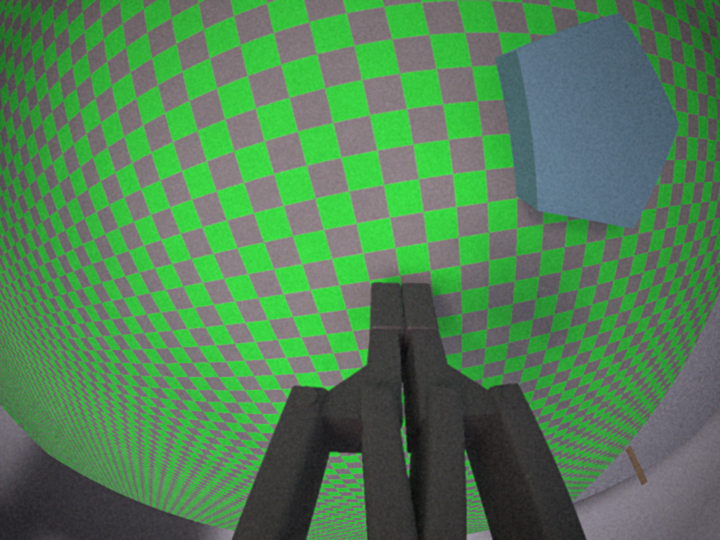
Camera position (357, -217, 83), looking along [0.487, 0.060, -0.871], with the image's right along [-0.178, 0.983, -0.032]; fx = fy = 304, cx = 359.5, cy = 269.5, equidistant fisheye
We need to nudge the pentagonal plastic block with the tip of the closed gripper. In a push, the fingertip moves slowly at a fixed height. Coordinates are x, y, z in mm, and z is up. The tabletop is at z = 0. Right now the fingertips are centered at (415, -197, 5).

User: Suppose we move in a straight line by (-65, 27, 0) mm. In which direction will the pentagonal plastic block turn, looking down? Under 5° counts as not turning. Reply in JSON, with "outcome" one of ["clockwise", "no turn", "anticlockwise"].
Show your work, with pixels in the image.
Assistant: The push goes from (397, 313) to (542, 133).
In the image, it goes mostly up.
The center of mass is at (598, 123). Projected to the push's height, it's at (594, 122).
The push's line passes left of the center of mass.
Pushing up, left of the center of mass, turns it clockwise.
Answer: {"outcome": "clockwise"}
